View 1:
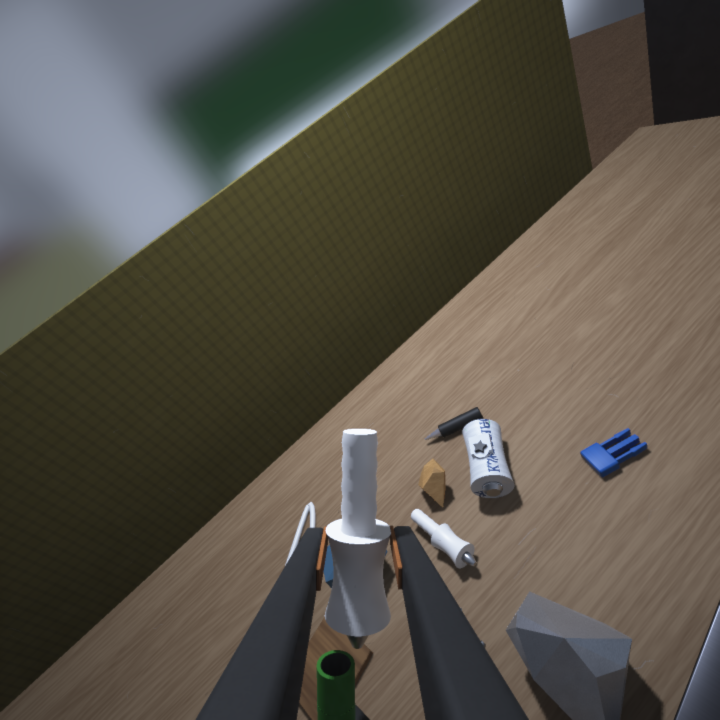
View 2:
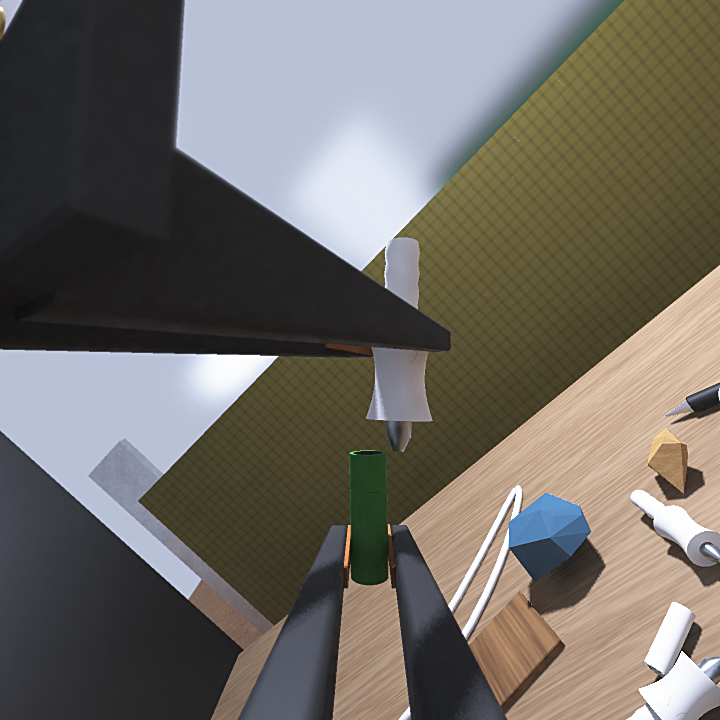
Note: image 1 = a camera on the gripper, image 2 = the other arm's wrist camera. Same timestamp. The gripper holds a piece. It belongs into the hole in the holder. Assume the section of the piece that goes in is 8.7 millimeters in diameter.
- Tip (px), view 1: (357, 645)
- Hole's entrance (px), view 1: (335, 664)
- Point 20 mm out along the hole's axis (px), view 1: (334, 604)
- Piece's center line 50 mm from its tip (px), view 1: (359, 500)
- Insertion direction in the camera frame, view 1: [0.01, 1.00, 0.03]
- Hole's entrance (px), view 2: (367, 452)
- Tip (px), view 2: (398, 450)
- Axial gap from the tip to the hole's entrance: 0 mm
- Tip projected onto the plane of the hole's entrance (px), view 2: (398, 451)
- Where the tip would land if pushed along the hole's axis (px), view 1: (357, 645)
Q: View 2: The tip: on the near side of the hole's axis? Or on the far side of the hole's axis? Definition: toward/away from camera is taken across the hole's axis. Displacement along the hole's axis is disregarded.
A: Far side
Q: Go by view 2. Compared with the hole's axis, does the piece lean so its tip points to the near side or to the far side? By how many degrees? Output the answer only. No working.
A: Near side, 1°
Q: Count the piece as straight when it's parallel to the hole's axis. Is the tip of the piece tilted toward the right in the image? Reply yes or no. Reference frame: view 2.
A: no
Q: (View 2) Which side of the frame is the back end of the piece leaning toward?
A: Right
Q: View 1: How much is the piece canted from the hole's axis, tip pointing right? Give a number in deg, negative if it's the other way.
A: -1
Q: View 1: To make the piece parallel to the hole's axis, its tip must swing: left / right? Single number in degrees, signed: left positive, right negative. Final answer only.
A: -1
